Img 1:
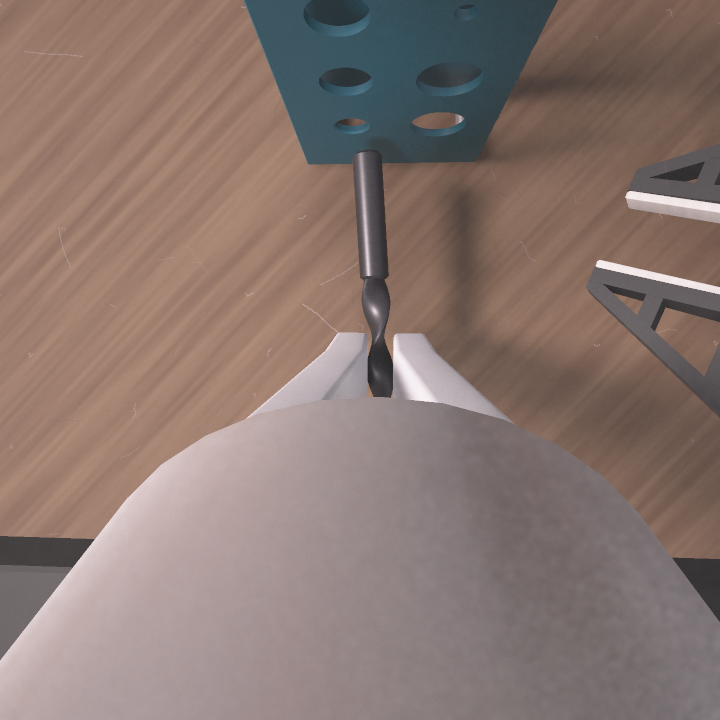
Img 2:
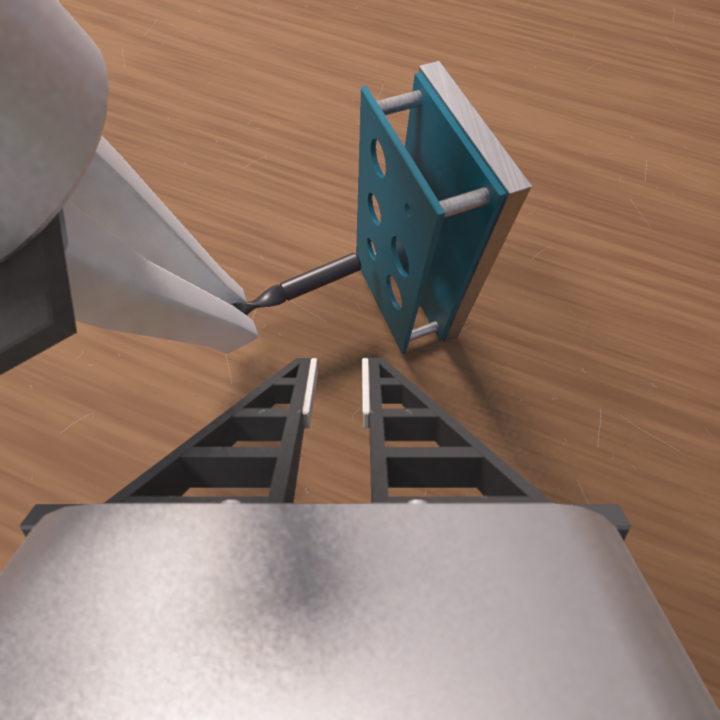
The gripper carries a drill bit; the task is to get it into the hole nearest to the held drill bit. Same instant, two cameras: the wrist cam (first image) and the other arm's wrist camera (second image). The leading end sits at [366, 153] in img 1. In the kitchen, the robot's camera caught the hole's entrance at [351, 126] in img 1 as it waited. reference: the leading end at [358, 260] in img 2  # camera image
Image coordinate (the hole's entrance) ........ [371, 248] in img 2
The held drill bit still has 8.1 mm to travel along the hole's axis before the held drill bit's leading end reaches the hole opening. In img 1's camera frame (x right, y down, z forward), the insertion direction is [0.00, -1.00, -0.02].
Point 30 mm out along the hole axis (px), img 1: [351, 229]
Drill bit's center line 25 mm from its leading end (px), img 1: [372, 240]
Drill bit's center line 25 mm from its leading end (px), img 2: [306, 282]
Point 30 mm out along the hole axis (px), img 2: [308, 268]
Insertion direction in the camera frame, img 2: [0.92, -0.34, 0.18]
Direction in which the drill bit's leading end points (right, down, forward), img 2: [0.90, -0.41, 0.15]
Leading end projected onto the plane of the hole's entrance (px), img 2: [375, 255]
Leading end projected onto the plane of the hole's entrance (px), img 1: [366, 125]

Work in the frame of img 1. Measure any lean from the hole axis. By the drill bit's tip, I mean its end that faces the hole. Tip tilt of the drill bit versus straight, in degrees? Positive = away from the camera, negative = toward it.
-3°

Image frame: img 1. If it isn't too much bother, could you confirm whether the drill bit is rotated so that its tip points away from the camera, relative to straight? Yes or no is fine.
No

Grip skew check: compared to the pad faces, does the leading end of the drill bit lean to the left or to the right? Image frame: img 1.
Left

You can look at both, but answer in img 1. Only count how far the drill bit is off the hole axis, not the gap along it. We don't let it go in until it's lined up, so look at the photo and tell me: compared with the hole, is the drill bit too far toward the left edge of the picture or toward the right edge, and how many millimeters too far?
Toward the right edge, 4.4 mm

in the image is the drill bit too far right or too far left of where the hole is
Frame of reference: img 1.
too far right

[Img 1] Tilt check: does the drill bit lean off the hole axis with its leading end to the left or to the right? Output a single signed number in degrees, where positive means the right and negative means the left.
-4

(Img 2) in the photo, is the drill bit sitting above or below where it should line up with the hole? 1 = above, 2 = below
2
